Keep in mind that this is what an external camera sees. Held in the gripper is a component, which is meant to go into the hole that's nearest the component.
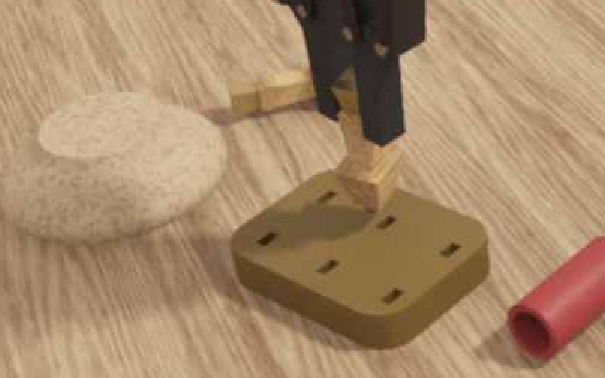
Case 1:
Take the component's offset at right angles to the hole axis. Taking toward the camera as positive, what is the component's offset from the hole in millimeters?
-3.8 mm

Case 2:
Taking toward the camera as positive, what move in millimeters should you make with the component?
3.8 mm

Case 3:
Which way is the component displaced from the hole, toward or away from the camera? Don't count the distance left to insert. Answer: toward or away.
away

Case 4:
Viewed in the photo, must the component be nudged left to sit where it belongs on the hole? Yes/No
No

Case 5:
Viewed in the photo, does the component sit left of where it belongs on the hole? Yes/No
Yes

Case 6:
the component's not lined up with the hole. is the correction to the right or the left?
to the right

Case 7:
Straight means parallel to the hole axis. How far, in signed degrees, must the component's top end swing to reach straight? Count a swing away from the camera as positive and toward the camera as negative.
+4.6°
